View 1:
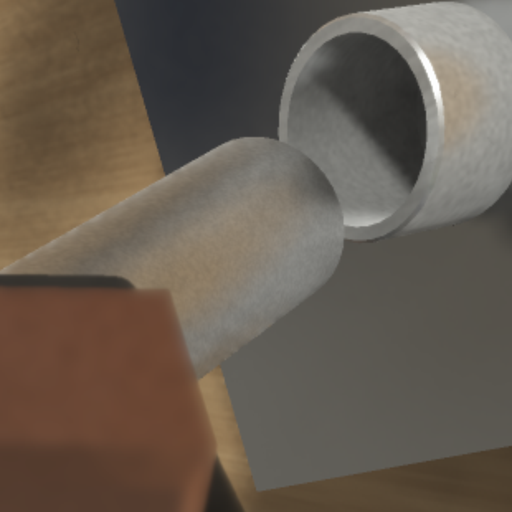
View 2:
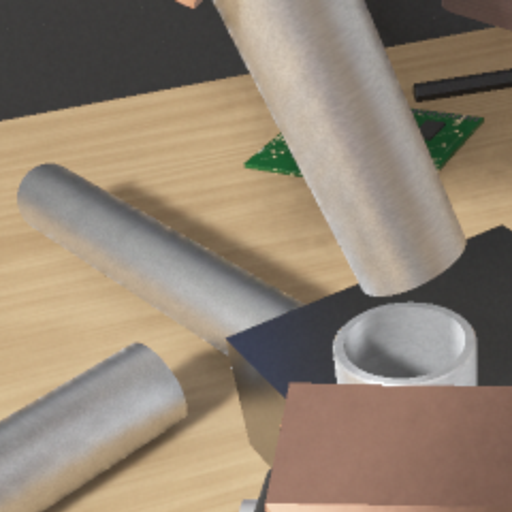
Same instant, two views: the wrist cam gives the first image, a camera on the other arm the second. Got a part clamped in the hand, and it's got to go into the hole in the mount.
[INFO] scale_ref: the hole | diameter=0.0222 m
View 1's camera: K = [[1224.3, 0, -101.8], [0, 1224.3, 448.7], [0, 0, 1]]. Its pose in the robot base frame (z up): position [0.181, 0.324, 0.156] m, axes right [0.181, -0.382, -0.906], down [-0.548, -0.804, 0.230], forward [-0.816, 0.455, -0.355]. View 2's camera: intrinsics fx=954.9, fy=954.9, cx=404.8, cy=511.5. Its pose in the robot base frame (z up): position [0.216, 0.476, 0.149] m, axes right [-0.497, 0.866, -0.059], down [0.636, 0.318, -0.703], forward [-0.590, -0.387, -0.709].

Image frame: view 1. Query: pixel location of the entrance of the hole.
(352, 131)
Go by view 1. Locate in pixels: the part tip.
(261, 222)
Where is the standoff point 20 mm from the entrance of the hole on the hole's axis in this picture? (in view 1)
(213, 156)
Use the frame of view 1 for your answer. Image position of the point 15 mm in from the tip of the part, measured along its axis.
(192, 268)
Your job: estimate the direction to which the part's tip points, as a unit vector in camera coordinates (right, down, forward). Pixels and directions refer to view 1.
[0.69, -0.45, 0.57]
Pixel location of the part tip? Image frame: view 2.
(413, 262)
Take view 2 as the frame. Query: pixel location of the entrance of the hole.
(404, 341)
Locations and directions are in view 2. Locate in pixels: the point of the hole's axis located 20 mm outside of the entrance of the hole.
(397, 242)
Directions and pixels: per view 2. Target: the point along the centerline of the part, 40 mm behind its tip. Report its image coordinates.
(310, 45)
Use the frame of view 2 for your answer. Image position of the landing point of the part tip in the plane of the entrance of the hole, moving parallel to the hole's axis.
(415, 310)
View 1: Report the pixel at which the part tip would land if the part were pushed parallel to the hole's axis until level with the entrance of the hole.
(327, 209)
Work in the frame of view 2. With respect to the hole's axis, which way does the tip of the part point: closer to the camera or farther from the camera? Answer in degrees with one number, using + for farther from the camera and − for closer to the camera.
-7
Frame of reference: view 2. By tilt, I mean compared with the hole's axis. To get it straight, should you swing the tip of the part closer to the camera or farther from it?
farther
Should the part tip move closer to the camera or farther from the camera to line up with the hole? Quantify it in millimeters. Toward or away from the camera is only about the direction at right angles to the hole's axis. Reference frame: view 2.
Closer, 9.9 mm
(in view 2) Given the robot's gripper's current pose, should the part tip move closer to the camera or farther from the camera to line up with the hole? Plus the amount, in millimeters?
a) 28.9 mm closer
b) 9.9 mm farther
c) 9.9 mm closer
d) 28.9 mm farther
c
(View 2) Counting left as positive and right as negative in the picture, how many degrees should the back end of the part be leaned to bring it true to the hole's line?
-21°
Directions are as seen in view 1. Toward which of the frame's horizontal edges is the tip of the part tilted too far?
Toward the top edge
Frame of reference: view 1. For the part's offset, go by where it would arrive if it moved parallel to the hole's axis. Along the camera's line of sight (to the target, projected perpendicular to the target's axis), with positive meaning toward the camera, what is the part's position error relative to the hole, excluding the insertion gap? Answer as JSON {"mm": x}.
{"mm": -5.7}
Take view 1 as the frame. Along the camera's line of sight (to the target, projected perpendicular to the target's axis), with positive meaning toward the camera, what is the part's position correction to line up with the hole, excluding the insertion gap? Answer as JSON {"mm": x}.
{"mm": 5.7}
